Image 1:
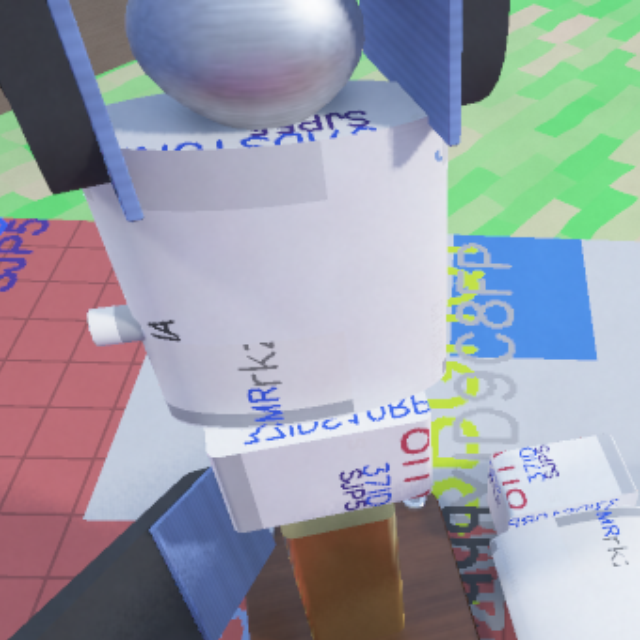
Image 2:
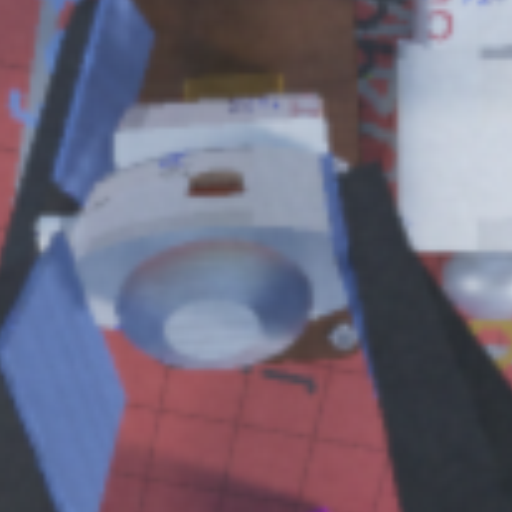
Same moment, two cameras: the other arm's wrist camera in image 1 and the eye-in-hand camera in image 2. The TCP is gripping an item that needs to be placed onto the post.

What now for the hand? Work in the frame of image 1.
It's lined up and straight, so guide it straight on.
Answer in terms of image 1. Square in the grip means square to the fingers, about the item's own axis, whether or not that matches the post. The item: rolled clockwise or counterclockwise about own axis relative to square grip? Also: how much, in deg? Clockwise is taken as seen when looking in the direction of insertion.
12 degrees clockwise
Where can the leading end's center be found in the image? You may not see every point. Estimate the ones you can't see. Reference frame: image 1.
(327, 466)
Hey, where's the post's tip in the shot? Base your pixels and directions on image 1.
(337, 508)
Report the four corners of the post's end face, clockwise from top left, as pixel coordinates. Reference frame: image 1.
(276, 500), (387, 478), (397, 517), (282, 541)
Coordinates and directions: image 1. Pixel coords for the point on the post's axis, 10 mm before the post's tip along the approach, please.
(330, 472)
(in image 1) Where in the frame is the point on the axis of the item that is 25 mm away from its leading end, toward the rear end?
(306, 349)
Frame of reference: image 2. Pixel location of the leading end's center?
(226, 161)
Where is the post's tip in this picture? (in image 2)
(230, 145)
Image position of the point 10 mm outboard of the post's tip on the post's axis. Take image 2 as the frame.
(228, 160)
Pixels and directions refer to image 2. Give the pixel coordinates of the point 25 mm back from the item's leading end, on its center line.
(223, 204)
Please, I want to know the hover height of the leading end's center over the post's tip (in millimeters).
11
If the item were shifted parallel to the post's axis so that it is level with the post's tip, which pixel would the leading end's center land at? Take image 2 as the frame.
(228, 144)
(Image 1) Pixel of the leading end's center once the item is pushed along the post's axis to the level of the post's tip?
(335, 508)
